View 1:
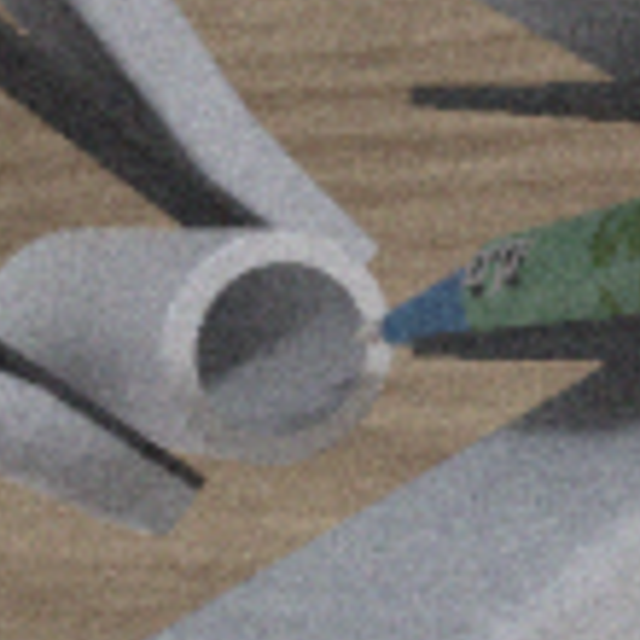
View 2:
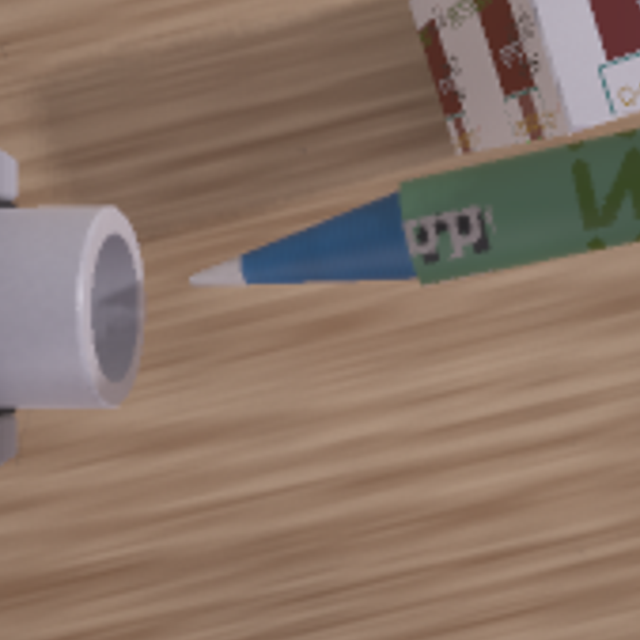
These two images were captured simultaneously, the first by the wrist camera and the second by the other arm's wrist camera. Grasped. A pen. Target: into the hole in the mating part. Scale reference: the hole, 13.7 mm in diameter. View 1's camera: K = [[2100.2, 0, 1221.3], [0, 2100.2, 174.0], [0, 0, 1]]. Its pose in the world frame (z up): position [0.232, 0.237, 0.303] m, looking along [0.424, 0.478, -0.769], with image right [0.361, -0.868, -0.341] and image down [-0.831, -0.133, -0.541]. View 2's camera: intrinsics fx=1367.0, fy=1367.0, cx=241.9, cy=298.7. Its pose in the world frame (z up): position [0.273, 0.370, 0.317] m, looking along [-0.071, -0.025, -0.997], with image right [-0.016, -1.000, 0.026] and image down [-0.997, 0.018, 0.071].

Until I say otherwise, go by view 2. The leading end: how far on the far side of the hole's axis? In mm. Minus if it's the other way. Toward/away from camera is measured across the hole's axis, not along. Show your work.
View 2: leading end at (191, 281), hole at (116, 308)
View 1: leading end at (358, 338), hole at (283, 348)
Let g be the gap along the axis, d the offset away from view 2's camera, and s the offset downward in view 2
s ≈ -2.4 mm
In view 2 it looks 6.8 mm out along the axis: 0.95 g + 0.32 d = 6.8
In view 1 it looks 5.2 mm out along the axis: 0.42 g + 0.79 d - 0.44 s = 5.2
Solving: g = 6.6 mm, d = 1.8 mm
=> 1.8
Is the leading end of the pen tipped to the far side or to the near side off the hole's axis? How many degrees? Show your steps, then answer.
If it were straight, the pen would be seen about 75° from end-on
It's seen about 73° from end-on
Its back end leans 75 - 73 = 2° to the near side, so its leading end points to the far side
=> far side, 2°
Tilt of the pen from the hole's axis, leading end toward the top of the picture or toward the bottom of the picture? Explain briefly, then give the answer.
Leading end at (191, 281)
30 mm back along its center line: (521, 210)
If it were straight, that would be at (528, 280)
The difference has a component of 69.6 px toward the top of the picture
At about 11.7 px/mm, that's 69.6 / 11.7 = 5.9 mm
Its back end leans asin(5.9 / 30) = 11° that way, so its leading end points toward the bottom of the picture
=> down
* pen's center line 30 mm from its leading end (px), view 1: (602, 277)
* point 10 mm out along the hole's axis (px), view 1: (344, 354)
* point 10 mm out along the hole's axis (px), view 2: (223, 308)
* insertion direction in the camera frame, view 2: [-0.97, 0.00, 0.23]
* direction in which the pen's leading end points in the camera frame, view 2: [-0.95, 0.20, 0.26]
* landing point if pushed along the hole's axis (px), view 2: (121, 281)
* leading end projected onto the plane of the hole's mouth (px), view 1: (318, 334)
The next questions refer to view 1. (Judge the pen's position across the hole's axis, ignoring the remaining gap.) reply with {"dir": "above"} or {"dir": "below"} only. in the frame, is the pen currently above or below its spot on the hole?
{"dir": "above"}
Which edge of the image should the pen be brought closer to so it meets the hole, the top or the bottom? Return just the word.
bottom
